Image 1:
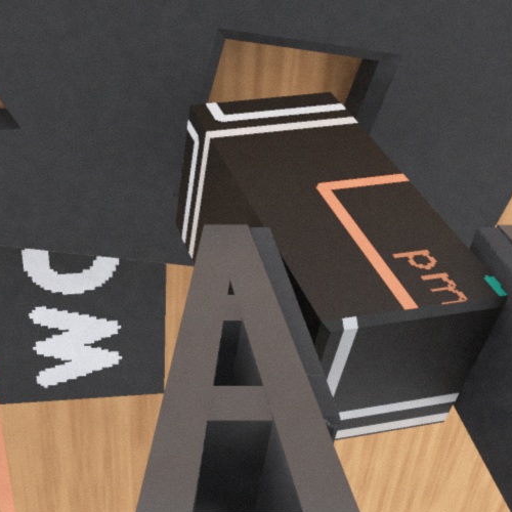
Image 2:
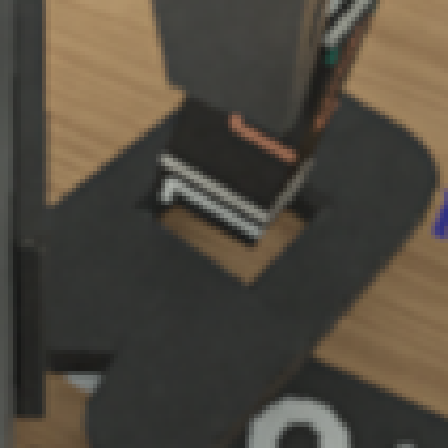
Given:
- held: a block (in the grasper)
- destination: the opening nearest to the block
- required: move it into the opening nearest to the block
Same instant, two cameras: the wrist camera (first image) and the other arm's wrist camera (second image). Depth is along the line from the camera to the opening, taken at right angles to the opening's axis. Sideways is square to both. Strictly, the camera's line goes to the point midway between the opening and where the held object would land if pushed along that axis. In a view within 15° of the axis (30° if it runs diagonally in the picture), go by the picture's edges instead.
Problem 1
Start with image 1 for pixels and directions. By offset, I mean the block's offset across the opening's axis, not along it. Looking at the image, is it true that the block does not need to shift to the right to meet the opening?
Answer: No
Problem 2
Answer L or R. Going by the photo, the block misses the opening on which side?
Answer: L
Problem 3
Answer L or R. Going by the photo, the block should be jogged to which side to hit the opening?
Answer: R
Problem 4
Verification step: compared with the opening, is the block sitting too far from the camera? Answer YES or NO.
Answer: NO
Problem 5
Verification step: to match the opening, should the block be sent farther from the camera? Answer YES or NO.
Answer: YES
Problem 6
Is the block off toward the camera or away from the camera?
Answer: toward the camera
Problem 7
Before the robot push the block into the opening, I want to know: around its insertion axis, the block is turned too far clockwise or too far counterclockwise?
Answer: Too far counterclockwise
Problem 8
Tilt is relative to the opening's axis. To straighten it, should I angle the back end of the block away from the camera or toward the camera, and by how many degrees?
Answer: Toward the camera, 9 degrees
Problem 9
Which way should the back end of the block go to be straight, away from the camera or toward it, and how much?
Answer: Toward the camera, 9 degrees.
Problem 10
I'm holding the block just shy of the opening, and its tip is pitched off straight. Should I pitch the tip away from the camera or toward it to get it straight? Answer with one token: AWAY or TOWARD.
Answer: AWAY
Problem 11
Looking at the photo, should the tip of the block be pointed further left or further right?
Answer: It should be pointed further right.
